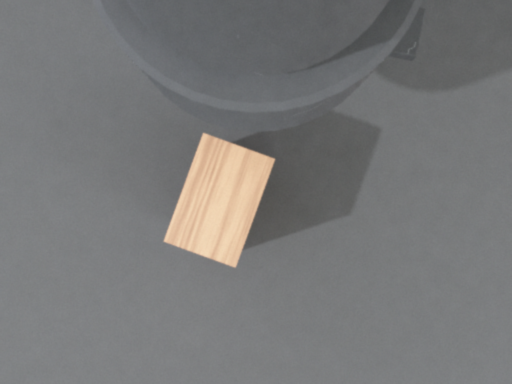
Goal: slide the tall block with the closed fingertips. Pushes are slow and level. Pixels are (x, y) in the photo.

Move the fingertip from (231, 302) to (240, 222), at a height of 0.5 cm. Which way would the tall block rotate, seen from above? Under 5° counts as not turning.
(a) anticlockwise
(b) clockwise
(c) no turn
a
